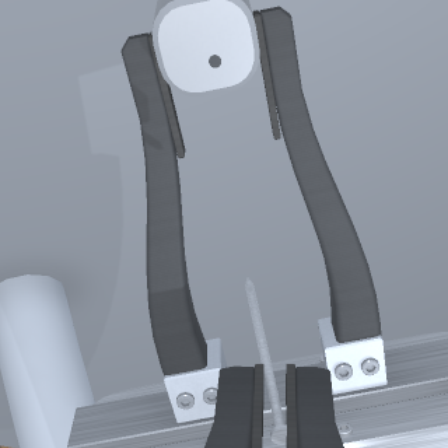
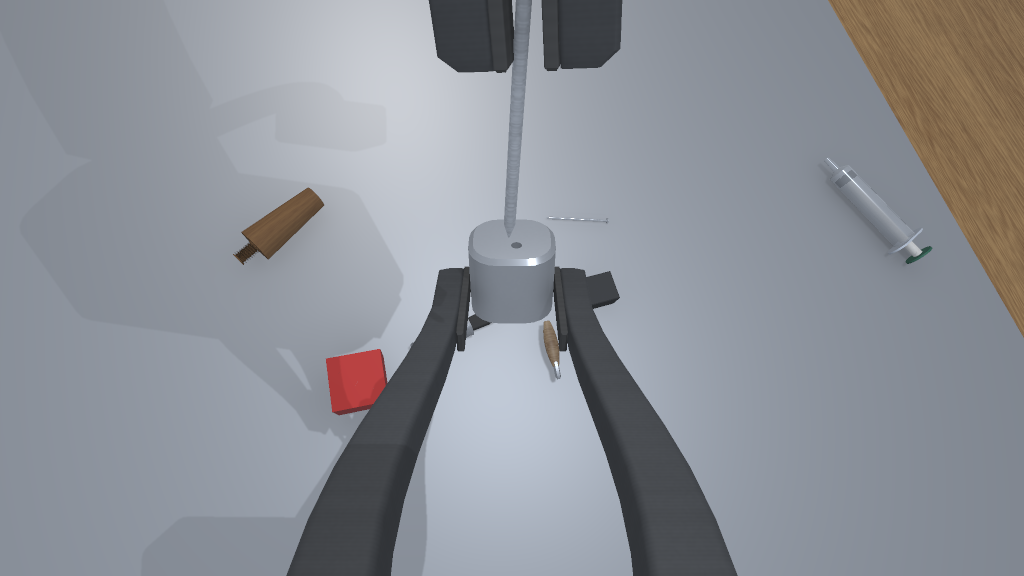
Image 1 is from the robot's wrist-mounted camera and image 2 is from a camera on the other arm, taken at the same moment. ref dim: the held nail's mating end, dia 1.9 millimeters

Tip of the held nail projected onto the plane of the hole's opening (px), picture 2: (509, 356)
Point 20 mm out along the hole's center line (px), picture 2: (517, 174)
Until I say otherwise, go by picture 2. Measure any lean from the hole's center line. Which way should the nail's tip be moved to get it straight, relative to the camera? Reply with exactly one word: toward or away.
toward
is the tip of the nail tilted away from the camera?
yes
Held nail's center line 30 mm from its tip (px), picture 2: (520, 57)
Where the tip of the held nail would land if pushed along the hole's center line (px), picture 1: (241, 219)
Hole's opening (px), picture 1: (215, 61)
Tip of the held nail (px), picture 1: (247, 277)
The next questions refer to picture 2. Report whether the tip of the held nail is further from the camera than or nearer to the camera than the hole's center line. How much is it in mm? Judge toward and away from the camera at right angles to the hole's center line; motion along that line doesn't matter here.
Nearer, 38 mm
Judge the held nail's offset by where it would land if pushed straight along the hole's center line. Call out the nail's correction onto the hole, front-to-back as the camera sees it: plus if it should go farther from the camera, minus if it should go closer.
+38 mm
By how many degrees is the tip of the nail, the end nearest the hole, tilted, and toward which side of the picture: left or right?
3° to the left
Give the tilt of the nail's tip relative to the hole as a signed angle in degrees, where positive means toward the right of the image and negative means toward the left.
-3°
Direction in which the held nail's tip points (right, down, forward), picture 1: [-0.16, -0.71, 0.69]
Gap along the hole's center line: 29 mm
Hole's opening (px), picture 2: (516, 245)
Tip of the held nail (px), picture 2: (508, 237)
